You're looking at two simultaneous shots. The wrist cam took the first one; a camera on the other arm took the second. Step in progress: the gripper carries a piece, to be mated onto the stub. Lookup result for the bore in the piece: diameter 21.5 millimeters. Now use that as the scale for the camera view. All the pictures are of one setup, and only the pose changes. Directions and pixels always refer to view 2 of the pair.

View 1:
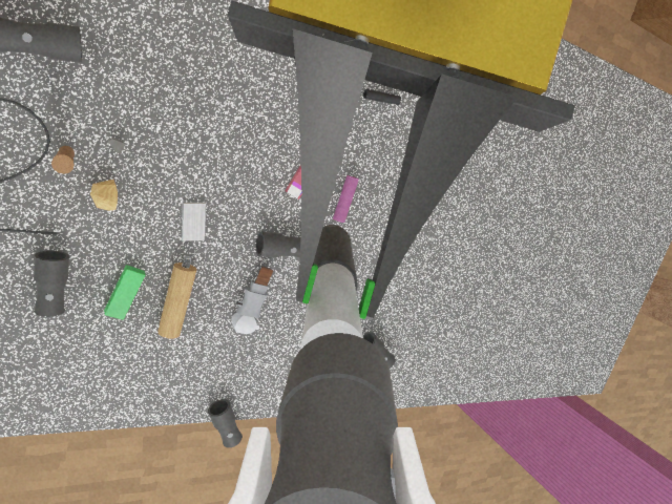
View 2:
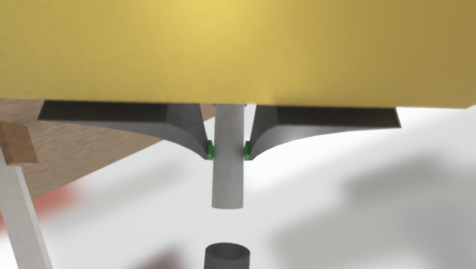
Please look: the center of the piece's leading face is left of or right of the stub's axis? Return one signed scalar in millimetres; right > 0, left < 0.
1.0
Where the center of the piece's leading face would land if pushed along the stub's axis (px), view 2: (228, 207)
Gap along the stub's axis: 24.5 mm

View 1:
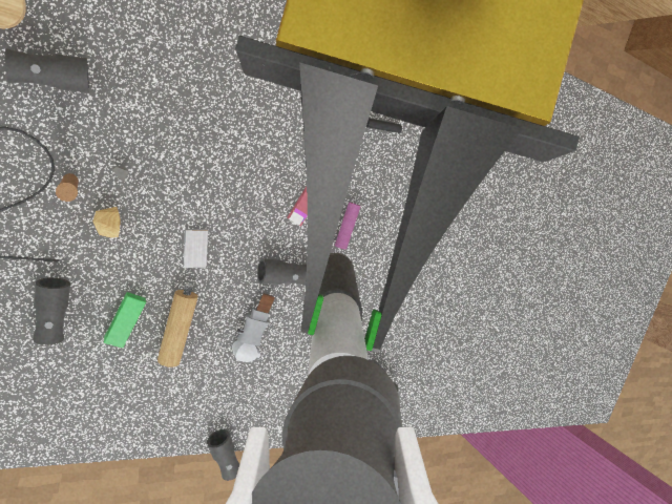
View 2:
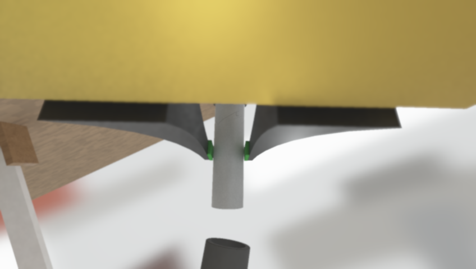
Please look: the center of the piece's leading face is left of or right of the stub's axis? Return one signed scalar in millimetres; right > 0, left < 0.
1.0
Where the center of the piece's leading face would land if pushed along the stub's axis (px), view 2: (229, 207)
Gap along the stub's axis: 20.3 mm

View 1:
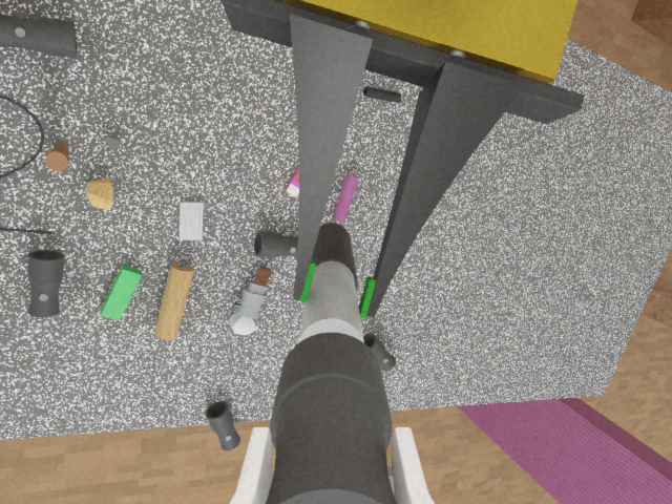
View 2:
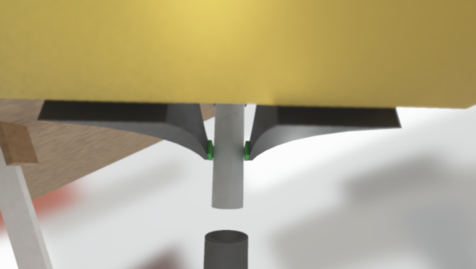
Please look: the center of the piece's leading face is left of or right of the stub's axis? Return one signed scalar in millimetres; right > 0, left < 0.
0.0
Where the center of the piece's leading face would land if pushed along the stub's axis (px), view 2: (227, 206)
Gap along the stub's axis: 17.3 mm
